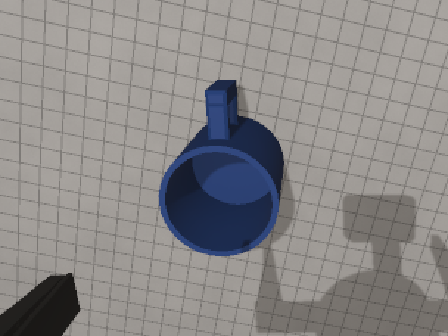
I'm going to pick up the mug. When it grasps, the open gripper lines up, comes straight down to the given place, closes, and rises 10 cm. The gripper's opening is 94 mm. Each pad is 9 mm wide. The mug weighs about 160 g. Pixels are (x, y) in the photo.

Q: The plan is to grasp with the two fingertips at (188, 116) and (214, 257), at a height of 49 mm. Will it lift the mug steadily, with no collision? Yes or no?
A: Yes
